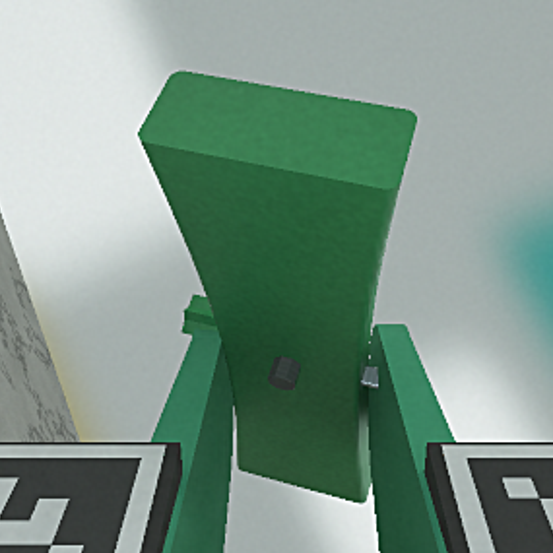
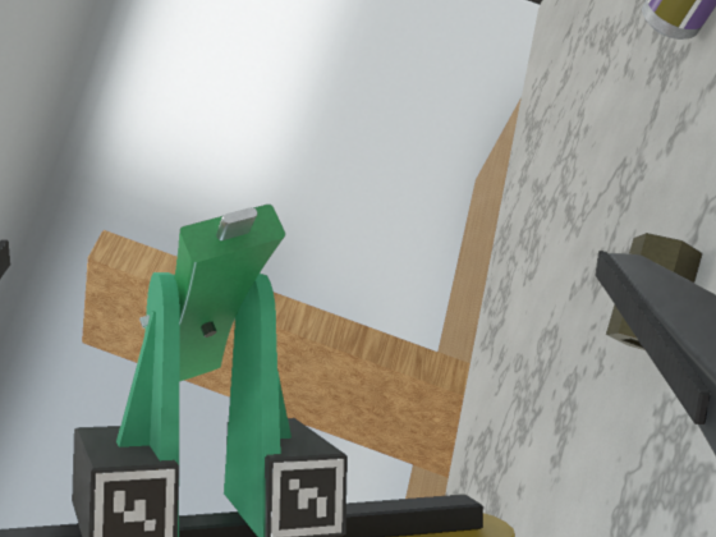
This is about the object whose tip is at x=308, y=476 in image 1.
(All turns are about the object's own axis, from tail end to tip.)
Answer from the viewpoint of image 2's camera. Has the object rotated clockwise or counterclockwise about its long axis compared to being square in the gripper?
Counterclockwise
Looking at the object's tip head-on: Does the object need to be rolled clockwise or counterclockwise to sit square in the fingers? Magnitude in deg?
Clockwise, 16 degrees
